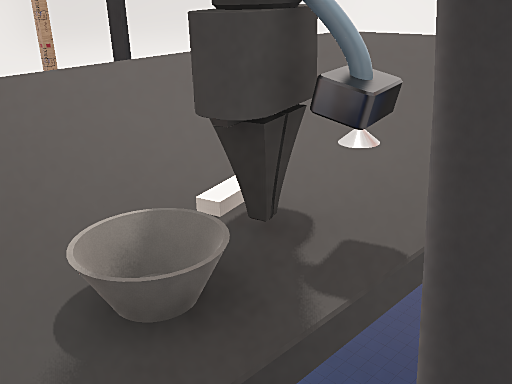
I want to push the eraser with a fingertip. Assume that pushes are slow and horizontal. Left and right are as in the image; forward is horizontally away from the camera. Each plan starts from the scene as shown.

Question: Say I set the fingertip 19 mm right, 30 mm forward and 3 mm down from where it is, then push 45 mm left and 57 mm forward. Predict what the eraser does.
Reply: It slides, and turns counterclockwise by about 45° (seen from above).

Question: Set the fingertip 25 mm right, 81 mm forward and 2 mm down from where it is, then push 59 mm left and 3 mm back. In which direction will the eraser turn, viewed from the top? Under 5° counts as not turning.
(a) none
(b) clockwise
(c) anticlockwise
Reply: c

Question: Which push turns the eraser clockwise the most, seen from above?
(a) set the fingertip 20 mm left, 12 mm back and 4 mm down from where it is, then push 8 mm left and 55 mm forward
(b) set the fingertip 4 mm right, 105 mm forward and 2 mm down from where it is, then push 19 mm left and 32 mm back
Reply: (a)

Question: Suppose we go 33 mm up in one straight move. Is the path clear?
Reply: Yes

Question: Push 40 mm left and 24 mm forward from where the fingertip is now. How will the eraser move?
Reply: It slides, and turns clockwise by about 20° (seen from above).

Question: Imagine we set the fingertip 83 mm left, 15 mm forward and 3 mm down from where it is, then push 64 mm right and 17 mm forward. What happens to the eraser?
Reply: It slides, and turns counterclockwise by about 30° (seen from above).

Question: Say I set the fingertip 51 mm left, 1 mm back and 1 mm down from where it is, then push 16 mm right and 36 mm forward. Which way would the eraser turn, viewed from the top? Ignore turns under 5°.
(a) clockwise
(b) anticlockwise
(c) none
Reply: c

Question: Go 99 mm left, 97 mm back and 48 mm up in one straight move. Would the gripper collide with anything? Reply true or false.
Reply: true

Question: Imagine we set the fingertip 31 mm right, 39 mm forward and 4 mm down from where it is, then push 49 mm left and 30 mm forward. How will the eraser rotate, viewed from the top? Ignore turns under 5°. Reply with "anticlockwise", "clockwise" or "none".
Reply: anticlockwise

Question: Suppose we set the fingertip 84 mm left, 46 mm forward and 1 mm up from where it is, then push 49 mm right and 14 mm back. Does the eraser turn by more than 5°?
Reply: Yes.
